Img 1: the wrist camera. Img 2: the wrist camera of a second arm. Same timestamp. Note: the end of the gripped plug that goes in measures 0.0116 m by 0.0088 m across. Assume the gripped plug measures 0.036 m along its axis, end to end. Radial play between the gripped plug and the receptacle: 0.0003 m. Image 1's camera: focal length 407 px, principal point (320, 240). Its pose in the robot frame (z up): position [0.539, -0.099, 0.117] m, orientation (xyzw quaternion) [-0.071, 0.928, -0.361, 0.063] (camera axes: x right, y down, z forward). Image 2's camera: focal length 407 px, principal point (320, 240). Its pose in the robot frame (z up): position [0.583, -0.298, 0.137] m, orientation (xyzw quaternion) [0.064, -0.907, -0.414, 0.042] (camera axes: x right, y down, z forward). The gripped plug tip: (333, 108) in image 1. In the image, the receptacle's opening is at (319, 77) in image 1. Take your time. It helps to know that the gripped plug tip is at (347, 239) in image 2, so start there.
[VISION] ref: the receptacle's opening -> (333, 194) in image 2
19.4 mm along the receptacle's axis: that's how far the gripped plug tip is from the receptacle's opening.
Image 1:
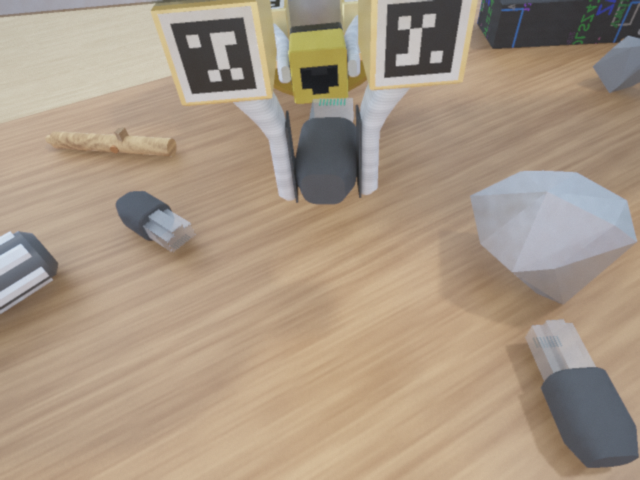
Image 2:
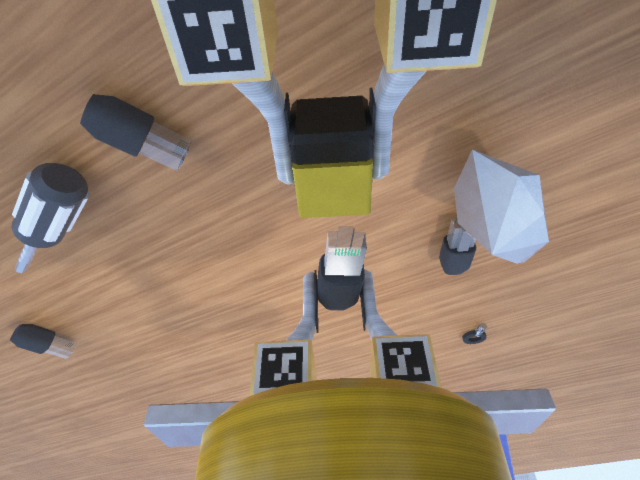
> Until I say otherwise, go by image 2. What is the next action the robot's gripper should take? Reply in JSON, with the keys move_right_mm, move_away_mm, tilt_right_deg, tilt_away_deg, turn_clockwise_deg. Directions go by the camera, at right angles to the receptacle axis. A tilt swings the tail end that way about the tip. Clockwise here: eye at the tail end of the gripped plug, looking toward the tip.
{"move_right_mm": -3.4, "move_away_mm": -1.1, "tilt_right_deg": 7, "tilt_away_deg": -3, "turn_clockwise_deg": 0}

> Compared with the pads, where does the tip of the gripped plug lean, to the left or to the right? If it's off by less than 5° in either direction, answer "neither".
right

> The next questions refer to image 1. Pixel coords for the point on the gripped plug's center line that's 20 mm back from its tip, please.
(328, 149)

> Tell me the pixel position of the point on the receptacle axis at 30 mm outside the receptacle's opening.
(323, 124)

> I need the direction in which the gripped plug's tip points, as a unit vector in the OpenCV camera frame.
[0.09, -0.76, 0.65]

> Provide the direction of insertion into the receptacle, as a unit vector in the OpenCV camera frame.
[-0.03, -0.72, 0.70]

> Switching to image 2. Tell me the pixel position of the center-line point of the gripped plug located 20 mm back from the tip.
(340, 275)

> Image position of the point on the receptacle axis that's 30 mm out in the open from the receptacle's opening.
(337, 264)

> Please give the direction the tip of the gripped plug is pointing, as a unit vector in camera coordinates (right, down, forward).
[0.07, -0.63, -0.78]

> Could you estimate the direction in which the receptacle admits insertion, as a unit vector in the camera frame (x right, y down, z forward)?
[-0.06, -0.67, -0.74]

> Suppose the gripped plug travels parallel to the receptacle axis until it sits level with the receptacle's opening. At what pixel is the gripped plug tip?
(346, 191)

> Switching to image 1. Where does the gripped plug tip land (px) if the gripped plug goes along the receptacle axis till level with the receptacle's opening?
(330, 79)
